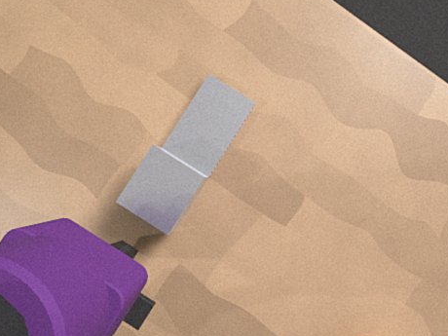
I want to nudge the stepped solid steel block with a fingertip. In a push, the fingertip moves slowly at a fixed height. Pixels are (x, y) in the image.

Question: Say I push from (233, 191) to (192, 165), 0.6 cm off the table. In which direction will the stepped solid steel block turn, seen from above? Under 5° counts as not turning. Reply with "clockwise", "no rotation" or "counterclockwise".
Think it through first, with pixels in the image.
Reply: In the image, it goes mostly left.
The center of mass is at (176, 173).
The push's line passes above the center of mass.
Pushing left, above the center of mass, turns it counterclockwise.
Answer: counterclockwise
